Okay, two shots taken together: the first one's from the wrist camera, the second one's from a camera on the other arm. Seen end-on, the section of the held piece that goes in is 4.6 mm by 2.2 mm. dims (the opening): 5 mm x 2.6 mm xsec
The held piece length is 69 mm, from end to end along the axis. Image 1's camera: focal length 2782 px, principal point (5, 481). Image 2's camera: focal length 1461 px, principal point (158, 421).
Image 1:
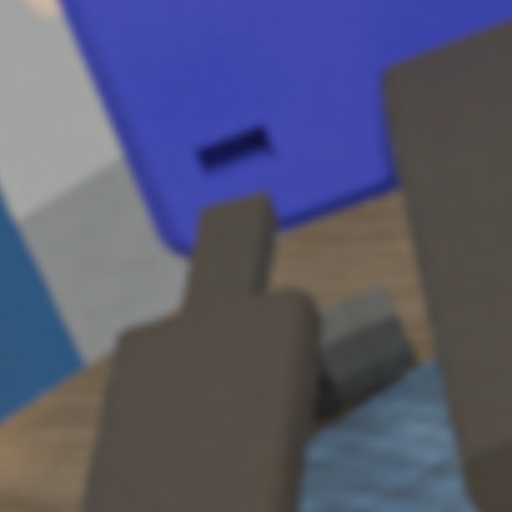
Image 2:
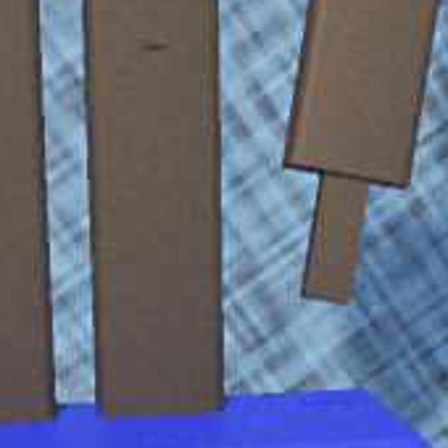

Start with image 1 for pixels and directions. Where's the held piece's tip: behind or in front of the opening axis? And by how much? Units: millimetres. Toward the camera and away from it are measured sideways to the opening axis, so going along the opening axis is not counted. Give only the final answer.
0 mm
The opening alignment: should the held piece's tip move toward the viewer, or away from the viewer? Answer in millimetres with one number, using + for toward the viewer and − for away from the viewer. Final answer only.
0
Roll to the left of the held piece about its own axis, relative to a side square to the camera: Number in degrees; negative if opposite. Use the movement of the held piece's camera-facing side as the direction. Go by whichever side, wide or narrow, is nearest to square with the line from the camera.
29
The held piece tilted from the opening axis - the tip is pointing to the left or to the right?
right
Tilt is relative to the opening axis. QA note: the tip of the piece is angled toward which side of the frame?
Right
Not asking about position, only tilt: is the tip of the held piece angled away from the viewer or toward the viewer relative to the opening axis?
toward
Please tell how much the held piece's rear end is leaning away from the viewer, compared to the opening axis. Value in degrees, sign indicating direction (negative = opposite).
14
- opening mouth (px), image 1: (235, 153)
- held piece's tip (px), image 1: (240, 210)
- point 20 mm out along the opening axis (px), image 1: (243, 271)
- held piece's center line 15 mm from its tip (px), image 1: (214, 361)
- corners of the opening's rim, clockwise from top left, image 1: (193, 150), (263, 123), (277, 157), (207, 183)
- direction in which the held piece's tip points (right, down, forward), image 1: [0.16, -0.66, 0.73]
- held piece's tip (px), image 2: (324, 300)
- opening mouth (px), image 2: (324, 402)
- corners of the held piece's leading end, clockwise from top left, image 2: (299, 297), (304, 296), (350, 304), (344, 305)
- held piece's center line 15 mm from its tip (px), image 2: (349, 149)
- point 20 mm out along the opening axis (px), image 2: (325, 201)
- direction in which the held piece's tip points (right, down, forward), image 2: [-0.16, 0.99, 0.02]
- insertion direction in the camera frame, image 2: [0.02, 0.97, 0.24]
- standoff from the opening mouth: 10 mm
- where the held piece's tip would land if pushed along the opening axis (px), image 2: (324, 402)
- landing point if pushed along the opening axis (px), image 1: (236, 152)
